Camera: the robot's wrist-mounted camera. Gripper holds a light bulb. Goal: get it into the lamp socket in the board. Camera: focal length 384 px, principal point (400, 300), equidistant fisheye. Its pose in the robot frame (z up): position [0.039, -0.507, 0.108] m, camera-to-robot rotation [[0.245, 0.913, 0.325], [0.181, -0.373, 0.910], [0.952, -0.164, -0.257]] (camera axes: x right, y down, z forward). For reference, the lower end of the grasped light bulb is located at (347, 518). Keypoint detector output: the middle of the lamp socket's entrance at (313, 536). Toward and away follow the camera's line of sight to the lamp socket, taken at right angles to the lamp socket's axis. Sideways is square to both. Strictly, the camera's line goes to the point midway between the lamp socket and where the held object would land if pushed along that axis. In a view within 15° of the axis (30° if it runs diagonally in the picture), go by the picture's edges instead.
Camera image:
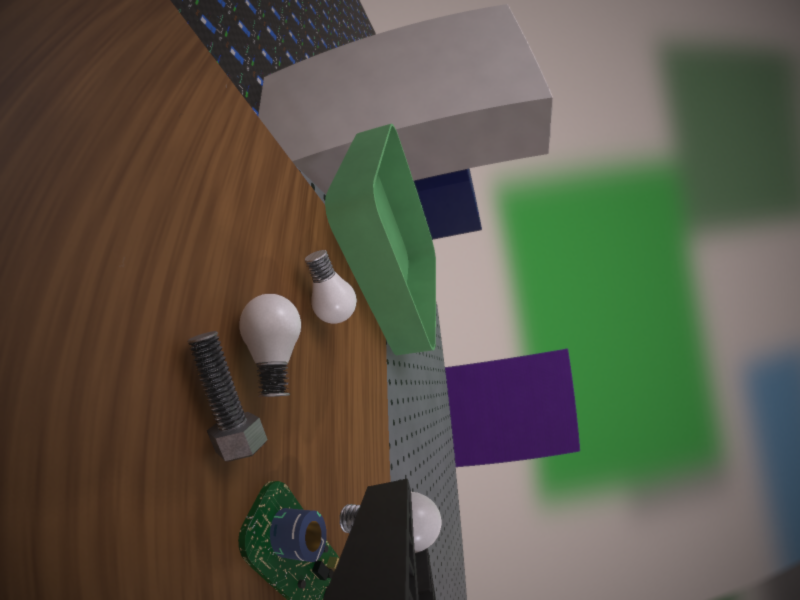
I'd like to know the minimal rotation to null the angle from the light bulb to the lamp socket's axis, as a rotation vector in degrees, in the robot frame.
[-8, 7, 0]
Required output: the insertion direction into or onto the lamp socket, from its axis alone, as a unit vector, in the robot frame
[0.00, 0.00, -1.00]
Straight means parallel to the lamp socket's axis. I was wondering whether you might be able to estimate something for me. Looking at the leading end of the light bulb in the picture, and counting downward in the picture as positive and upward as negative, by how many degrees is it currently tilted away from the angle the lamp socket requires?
-2°
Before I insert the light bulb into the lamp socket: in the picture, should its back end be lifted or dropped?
Lifted
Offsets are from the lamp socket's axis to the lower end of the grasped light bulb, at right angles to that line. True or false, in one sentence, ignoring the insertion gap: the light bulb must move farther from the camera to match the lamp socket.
False, it must not move farther from the camera.
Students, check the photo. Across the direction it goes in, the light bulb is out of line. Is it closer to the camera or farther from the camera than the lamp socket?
Farther
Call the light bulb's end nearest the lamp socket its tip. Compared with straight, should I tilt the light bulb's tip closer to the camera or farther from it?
Closer to the camera.
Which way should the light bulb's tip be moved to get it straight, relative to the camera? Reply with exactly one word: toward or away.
toward
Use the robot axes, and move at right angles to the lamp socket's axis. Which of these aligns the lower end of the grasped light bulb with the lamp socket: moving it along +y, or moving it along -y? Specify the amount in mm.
12.4 mm -y
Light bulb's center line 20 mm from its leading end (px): (386, 521)
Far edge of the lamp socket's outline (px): (321, 536)
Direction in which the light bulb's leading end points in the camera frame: [-0.88, 0.22, 0.41]
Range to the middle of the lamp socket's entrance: 18.0 cm
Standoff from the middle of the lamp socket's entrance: 12.4 mm
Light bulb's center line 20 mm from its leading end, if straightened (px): (390, 519)
